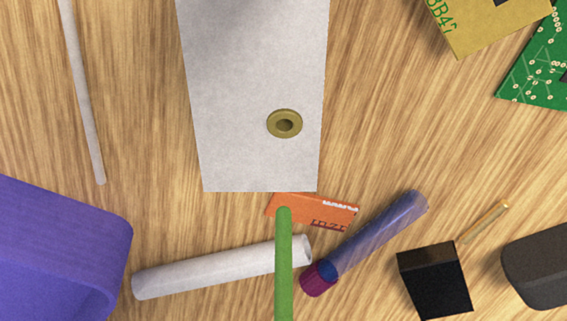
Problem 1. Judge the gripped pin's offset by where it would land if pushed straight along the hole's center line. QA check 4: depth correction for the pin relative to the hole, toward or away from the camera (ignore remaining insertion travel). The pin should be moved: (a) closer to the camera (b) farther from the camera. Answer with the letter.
a
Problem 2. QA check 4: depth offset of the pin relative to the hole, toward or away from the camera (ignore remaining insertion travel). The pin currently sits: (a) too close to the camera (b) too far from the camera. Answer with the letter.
b
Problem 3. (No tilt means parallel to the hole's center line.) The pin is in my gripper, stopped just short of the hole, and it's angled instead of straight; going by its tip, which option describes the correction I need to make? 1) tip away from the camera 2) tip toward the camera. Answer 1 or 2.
2
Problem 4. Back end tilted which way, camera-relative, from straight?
Toward the camera.
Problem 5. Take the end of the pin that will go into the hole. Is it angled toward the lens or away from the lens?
Away from the lens
